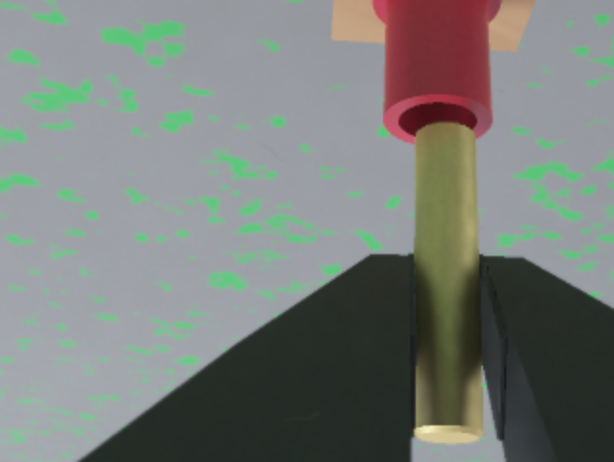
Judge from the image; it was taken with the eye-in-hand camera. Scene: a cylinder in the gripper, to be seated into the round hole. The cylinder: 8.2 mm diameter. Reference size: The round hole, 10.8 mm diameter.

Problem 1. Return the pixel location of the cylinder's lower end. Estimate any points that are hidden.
(445, 133)
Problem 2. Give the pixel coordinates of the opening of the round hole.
(437, 121)
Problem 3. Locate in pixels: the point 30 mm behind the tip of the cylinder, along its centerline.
(447, 355)
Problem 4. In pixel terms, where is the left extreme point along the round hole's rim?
(398, 122)
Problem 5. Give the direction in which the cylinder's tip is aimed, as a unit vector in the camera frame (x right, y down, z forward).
[0.03, -0.86, 0.51]
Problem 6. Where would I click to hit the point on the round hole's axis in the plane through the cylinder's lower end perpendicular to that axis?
(437, 131)
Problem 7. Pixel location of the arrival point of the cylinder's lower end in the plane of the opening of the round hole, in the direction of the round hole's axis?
(445, 124)
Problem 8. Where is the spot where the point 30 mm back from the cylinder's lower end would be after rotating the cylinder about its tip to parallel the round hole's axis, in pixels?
(448, 355)
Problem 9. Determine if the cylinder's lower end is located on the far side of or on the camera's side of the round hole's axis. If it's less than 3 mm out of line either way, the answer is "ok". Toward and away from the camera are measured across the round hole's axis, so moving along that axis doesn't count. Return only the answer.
ok
